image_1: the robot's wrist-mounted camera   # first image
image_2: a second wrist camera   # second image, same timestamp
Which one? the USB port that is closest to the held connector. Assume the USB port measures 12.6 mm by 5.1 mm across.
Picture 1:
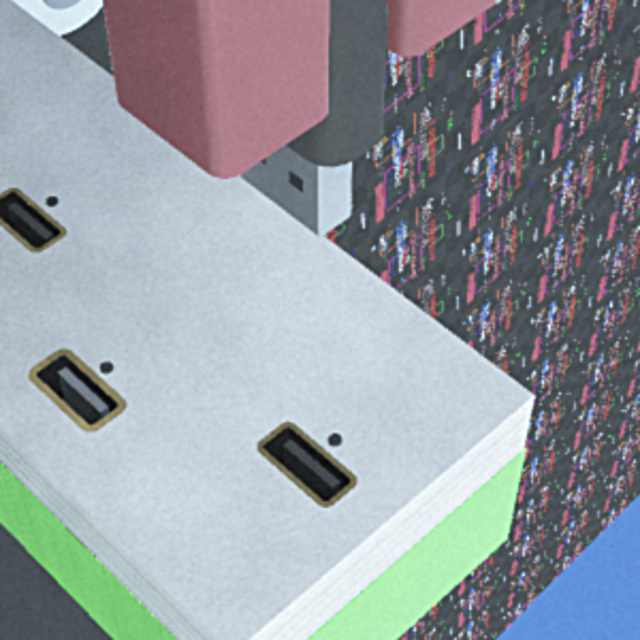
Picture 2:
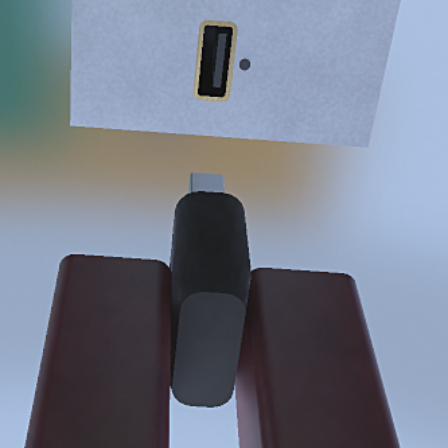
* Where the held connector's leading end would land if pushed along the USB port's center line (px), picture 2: [197, 71]
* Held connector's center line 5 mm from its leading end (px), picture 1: [294, 161]
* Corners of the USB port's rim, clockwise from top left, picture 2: [204, 24], [233, 26], [225, 97], [197, 95]
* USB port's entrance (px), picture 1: [306, 463]
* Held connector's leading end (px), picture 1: [294, 196]
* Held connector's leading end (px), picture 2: [202, 213]

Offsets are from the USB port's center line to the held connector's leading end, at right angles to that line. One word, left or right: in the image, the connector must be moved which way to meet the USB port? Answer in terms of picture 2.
right

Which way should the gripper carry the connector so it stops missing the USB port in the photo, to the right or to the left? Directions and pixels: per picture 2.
It should carry it to the right.

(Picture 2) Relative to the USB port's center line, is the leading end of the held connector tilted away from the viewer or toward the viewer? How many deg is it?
0°

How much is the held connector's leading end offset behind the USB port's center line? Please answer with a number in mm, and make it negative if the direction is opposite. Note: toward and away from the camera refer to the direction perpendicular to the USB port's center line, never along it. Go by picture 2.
1.4

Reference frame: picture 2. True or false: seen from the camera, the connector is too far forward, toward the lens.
False
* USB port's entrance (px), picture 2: [214, 62]
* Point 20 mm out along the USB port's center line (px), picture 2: [218, 104]
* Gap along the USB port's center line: 54.5 mm
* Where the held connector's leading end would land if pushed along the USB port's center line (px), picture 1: [300, 485]
